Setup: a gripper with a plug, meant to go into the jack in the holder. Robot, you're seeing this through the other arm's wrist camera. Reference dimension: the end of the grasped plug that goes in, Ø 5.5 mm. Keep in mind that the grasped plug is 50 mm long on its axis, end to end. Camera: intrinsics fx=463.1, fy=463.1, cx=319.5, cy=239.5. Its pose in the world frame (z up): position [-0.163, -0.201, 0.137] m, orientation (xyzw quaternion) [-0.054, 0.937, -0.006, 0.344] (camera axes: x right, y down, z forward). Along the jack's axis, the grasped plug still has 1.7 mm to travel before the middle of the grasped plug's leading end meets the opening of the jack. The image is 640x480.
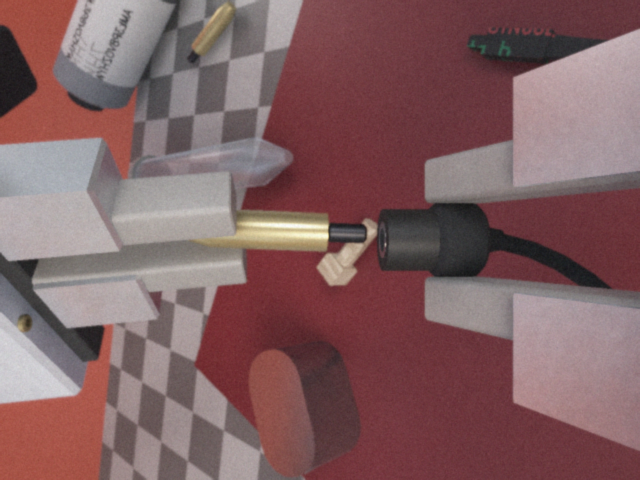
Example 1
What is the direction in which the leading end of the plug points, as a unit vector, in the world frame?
[-0.73, -0.07, -0.68]
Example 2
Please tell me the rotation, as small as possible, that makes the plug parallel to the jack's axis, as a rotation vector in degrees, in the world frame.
[-1, -1, 2]
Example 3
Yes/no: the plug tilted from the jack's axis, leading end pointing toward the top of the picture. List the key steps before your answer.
Leading end at (366, 233)
30 mm back along its center line: (258, 229)
If it were straight, that would be at (257, 233)
The difference has a component of 3.9 px toward the top of the picture
At about 3.64 px/mm, that's 3.9 / 3.64 = 1.1 mm
Its back end leans asin(1.1 / 30) = 2° that way, so its leading end points toward the bottom of the picture
Final answer: no
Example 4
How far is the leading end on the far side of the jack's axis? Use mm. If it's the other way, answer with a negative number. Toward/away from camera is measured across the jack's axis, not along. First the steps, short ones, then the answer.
Leading end at (366, 233), jack at (382, 239)
Gap along the axis ≈ 1.7 mm
Pushed straight in, it lands at (372, 233)
Its miss has a component of 10.1 px further from the camera
Scale that way ≈ 0.69 px/mm
Offset = 10.1 / 0.69 = 14.6 mm
Final answer: 14.6
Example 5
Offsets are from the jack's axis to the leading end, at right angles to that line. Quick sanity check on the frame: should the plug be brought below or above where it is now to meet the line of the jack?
Below
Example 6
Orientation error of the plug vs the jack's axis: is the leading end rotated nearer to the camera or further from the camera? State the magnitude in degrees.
nearer, 1°
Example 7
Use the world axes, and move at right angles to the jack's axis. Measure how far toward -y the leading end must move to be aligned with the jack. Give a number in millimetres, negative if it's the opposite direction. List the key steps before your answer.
Move toward the bottom of the picture ≈ 1.6 mm, along [-0.09, 0.99, -0.05]
Move further from the camera ≈ -14.5 mm, along [0.69, 0.02, -0.72]
y: 1.6 × 0.99 + -14.5 × 0.02 = 1.3 mm
Final answer: -1.3
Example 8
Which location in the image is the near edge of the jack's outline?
(384, 240)
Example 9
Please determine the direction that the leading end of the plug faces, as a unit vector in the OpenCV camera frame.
[1.00, 0.04, 0.04]
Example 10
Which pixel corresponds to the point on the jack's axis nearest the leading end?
(375, 239)
